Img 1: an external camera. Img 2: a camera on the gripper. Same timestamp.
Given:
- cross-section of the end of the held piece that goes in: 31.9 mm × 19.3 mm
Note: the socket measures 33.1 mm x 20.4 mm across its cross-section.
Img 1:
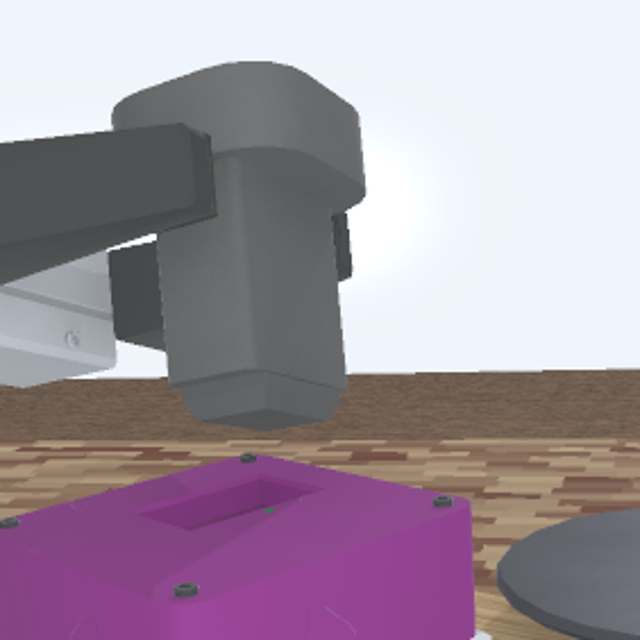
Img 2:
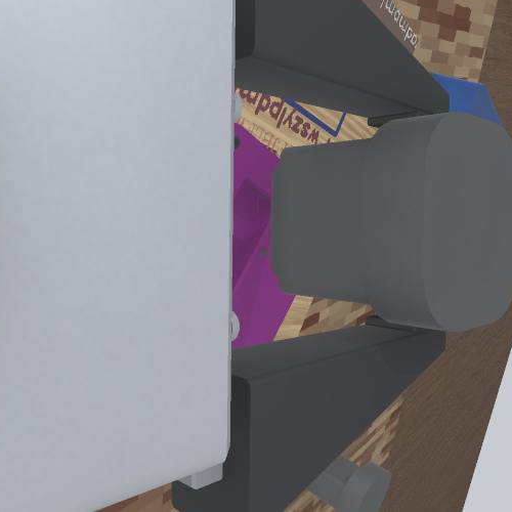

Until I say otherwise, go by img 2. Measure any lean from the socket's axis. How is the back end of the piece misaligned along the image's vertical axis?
Tilted up
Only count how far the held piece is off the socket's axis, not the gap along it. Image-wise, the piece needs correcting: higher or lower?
Lower
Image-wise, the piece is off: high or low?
High
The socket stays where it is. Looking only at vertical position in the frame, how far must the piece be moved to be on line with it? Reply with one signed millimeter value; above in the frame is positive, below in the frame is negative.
-11.9 mm
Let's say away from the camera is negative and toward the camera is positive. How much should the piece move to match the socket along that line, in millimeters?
+0.9 mm
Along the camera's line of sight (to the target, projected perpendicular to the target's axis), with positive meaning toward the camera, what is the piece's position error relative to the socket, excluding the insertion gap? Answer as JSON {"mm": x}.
{"mm": -0.9}
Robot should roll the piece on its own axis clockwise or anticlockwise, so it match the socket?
clockwise
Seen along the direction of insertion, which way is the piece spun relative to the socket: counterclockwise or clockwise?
It's spun counterclockwise.
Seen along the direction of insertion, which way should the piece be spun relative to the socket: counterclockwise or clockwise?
It should be spun clockwise.
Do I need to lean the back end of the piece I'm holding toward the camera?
No.
